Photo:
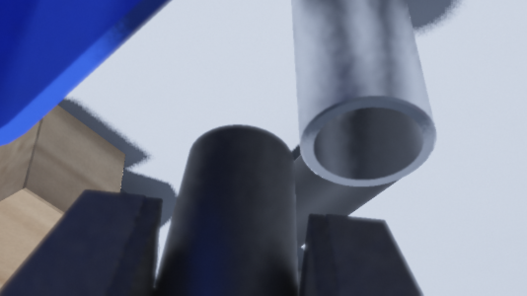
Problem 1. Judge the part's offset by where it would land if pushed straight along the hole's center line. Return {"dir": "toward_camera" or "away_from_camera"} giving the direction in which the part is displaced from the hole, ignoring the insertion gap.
{"dir": "toward_camera"}
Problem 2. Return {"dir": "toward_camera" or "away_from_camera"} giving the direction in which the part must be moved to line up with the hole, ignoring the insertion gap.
{"dir": "away_from_camera"}
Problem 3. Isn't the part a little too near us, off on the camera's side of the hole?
Yes
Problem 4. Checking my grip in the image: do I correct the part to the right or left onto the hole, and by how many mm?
Right, 18 mm
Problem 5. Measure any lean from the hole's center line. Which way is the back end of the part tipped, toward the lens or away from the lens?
Toward the lens
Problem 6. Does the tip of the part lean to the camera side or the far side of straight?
It leans to the far side, by 4°.
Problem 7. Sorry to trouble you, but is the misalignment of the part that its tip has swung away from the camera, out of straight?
Yes
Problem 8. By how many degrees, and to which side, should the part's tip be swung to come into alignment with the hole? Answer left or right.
4 degrees, left
